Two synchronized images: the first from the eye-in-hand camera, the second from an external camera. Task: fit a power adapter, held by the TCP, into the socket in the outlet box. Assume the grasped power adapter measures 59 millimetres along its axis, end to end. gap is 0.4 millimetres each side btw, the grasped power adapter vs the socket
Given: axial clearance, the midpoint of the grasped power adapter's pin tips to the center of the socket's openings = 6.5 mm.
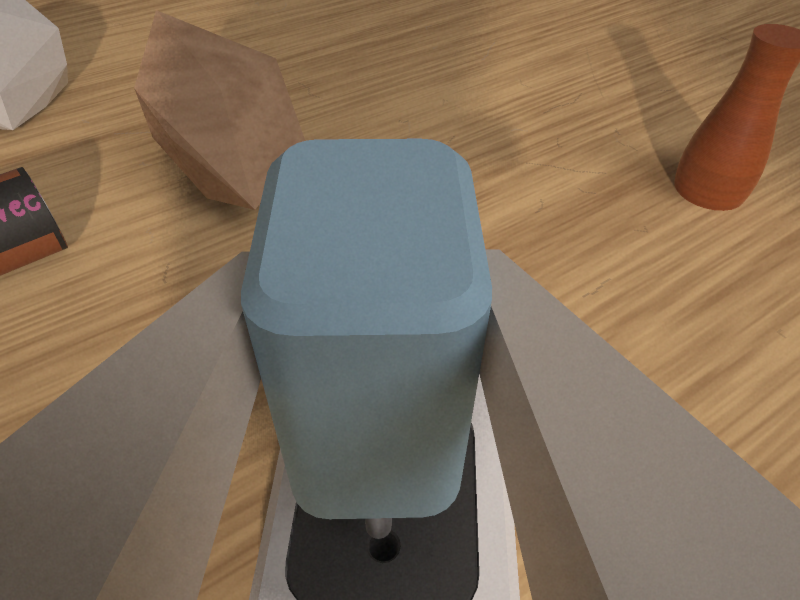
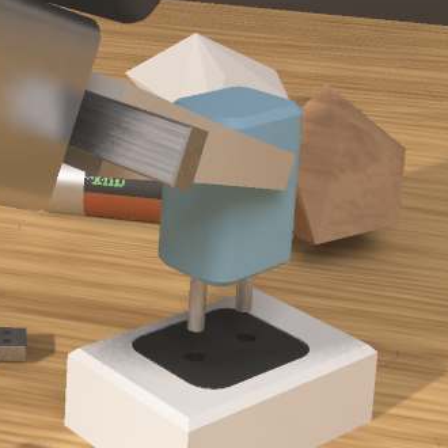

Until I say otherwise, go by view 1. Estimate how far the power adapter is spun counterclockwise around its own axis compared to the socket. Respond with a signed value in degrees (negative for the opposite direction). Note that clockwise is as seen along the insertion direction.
4

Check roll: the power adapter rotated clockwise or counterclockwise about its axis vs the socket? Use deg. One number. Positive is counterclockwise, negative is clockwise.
4

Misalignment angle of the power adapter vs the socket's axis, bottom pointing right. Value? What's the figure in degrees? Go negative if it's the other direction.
0

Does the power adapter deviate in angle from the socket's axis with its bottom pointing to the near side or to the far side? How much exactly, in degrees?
1 degree to the near side

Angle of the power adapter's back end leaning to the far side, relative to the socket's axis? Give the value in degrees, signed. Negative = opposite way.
1

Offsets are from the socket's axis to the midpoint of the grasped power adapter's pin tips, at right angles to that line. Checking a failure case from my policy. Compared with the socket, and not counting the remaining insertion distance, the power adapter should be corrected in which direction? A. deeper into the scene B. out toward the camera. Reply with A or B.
B
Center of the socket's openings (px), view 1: (387, 493)
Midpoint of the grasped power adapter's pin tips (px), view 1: (378, 474)
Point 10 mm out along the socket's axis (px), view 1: (386, 468)
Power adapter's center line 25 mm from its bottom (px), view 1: (375, 393)
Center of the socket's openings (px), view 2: (220, 345)
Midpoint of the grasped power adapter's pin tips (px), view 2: (219, 320)
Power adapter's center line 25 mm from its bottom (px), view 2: (226, 229)
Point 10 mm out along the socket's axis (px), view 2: (223, 310)
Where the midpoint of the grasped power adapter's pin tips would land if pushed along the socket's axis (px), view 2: (218, 343)
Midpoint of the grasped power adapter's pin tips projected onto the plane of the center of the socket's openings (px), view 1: (379, 490)

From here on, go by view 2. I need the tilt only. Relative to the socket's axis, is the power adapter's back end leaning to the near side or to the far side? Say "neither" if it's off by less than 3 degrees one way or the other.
neither
